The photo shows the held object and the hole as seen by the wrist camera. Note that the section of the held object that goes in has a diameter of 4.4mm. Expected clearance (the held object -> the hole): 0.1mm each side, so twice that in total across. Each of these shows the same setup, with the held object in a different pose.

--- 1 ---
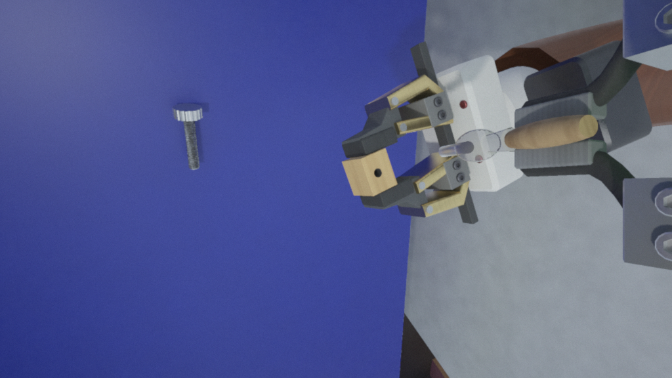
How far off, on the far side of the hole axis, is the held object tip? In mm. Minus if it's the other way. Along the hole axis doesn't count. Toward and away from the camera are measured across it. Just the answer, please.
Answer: 0.9
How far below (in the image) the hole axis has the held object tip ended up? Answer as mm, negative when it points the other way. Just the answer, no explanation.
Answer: -6.6
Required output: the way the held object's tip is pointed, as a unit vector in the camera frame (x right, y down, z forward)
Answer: [-0.18, -0.02, 0.98]
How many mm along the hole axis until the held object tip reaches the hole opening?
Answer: 47.8 mm

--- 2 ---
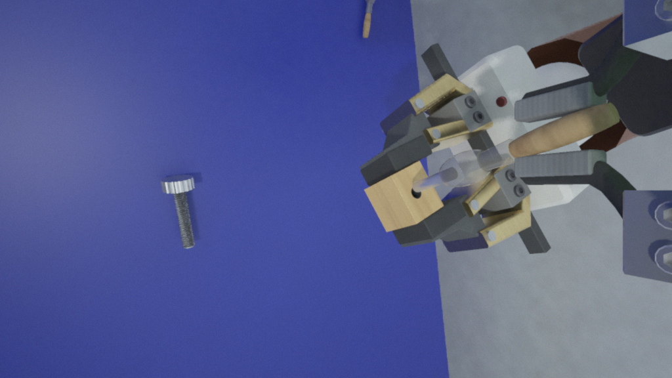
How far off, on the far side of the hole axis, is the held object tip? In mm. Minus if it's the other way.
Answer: -1.6
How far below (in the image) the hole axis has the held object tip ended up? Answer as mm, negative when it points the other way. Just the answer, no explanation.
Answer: -2.0
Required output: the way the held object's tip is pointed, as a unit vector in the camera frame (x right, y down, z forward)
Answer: [-0.49, 0.26, 0.83]
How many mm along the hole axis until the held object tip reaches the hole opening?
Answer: 3.2 mm

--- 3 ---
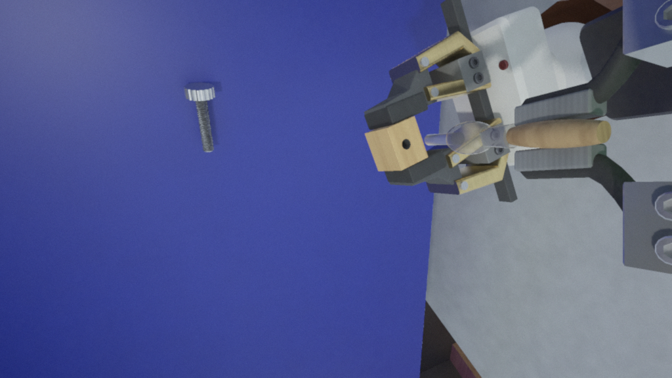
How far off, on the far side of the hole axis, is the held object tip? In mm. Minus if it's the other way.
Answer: -6.1
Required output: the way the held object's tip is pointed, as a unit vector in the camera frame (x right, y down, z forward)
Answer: [-0.34, -0.11, 0.93]
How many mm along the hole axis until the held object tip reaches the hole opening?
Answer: 23.8 mm

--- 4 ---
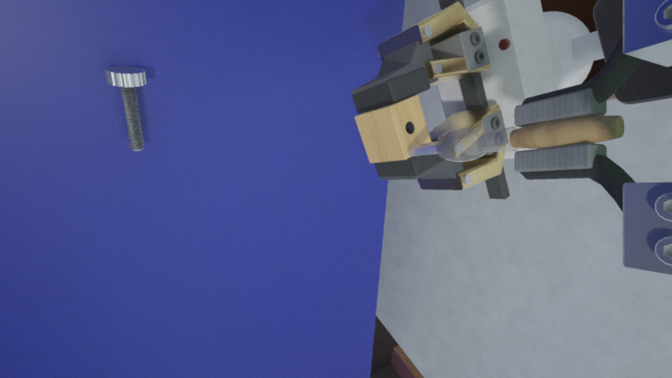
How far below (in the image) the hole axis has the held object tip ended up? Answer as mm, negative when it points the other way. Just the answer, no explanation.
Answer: 8.8
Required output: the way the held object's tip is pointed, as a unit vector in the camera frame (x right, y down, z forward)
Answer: [-0.54, -0.01, 0.84]
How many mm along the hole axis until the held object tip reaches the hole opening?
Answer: 0.2 mm

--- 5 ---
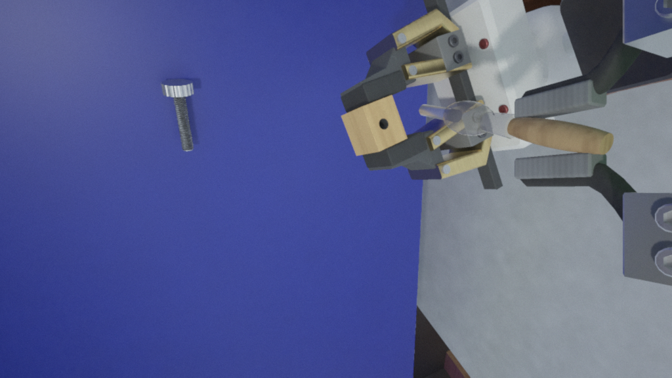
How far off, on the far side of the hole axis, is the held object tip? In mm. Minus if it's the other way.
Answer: 3.9
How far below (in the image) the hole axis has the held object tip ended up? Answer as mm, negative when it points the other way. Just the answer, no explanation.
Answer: -0.6
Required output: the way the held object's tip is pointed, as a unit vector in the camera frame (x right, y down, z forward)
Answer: [-0.42, -0.32, 0.85]
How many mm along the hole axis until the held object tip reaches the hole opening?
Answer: 22.8 mm

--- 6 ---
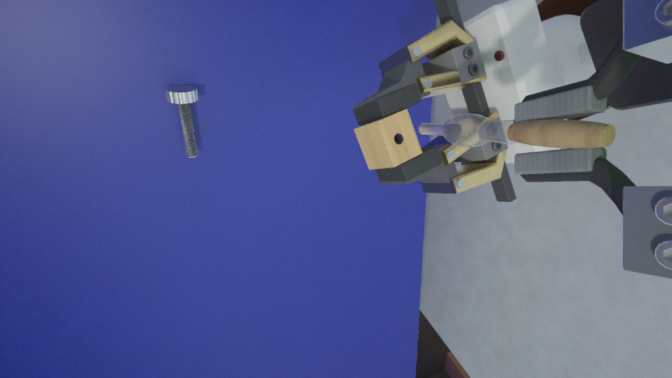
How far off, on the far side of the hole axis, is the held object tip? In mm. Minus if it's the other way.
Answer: 0.8
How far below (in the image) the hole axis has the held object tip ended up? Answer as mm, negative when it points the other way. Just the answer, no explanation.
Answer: -1.8
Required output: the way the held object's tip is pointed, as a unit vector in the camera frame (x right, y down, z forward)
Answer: [-0.41, -0.18, 0.89]
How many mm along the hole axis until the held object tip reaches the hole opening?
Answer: 15.8 mm
